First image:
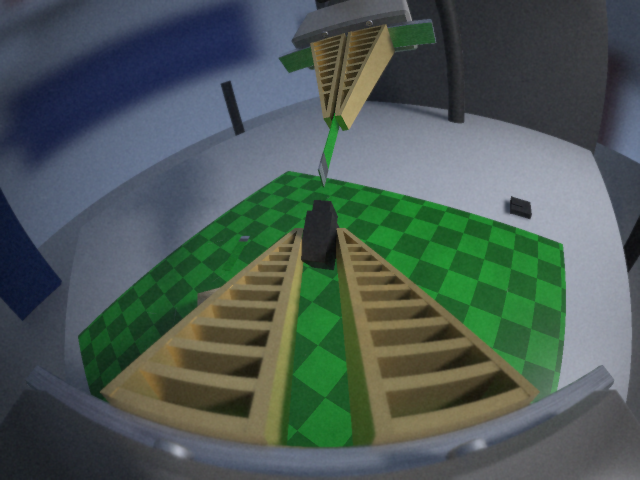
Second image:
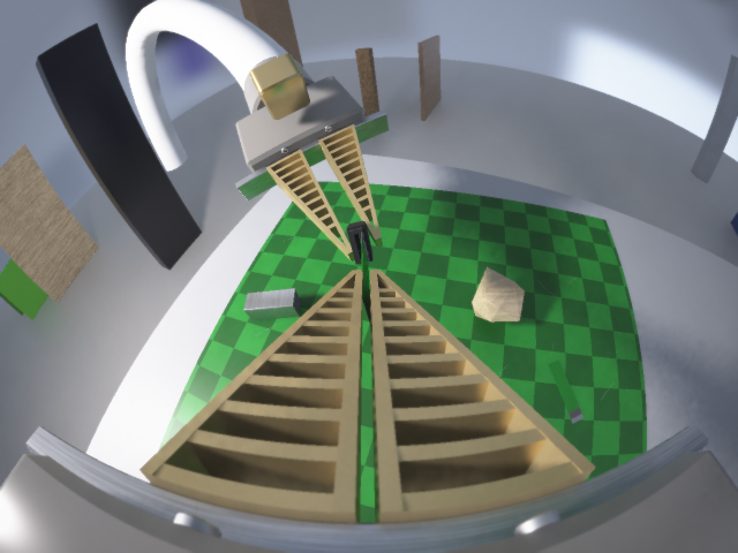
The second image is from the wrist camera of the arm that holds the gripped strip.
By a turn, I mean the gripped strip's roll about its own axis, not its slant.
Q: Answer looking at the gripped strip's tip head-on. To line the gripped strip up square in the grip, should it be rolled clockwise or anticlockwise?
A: anticlockwise
